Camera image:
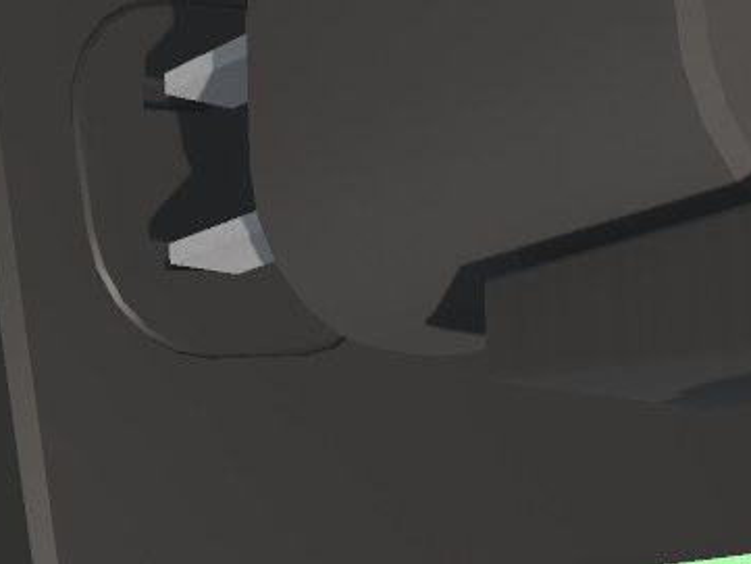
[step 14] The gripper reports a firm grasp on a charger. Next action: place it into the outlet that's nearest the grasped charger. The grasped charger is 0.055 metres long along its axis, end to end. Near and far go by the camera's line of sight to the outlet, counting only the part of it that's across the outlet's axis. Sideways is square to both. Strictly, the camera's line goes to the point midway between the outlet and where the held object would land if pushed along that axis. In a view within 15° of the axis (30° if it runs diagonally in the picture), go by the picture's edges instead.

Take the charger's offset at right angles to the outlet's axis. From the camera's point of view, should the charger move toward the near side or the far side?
Toward the far side.
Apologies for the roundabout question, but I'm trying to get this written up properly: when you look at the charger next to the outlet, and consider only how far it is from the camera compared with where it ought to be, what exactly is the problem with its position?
It's too close to the camera
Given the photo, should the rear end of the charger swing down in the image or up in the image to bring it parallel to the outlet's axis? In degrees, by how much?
0°
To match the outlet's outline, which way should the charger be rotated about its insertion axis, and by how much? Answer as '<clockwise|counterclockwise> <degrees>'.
counterclockwise 7
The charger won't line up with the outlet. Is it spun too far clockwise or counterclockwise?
It's spun 7° too far clockwise.
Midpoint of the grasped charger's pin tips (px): (251, 186)
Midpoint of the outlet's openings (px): (236, 181)
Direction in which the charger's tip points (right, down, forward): [-0.61, 0.00, 0.79]
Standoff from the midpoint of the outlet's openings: 8.0 mm
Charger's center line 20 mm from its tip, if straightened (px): (425, 117)
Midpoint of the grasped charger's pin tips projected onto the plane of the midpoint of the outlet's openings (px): (191, 210)
